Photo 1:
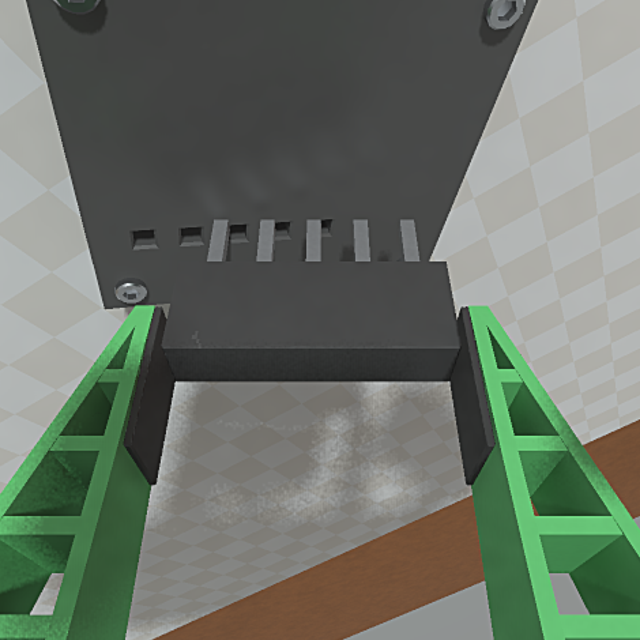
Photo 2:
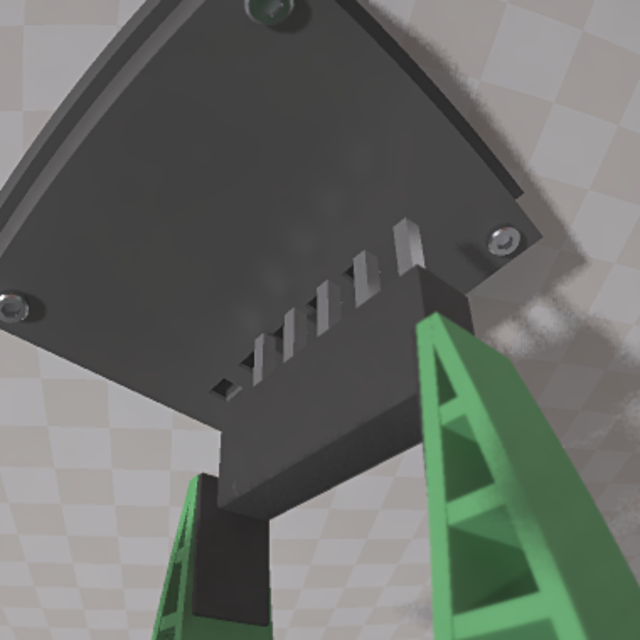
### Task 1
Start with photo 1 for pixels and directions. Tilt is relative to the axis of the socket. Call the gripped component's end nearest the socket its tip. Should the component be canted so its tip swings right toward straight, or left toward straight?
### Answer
Left

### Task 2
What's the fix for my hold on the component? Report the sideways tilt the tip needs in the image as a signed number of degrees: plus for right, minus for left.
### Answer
-13.9°

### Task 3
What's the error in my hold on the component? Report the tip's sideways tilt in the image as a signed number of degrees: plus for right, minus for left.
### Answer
13.9°

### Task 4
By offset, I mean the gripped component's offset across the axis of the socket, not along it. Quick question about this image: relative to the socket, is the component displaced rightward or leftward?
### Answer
It's displaced rightward.

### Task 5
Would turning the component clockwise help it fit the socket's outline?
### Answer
Yes.

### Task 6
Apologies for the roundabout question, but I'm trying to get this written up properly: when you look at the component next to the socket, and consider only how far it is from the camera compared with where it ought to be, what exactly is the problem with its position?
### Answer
It's too close to the camera

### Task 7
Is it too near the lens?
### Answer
Yes

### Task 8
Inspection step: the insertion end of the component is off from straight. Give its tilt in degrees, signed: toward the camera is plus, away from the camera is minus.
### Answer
-3.4°

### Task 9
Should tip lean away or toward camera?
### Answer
toward

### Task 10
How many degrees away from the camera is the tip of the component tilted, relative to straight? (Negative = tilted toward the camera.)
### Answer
3.4°
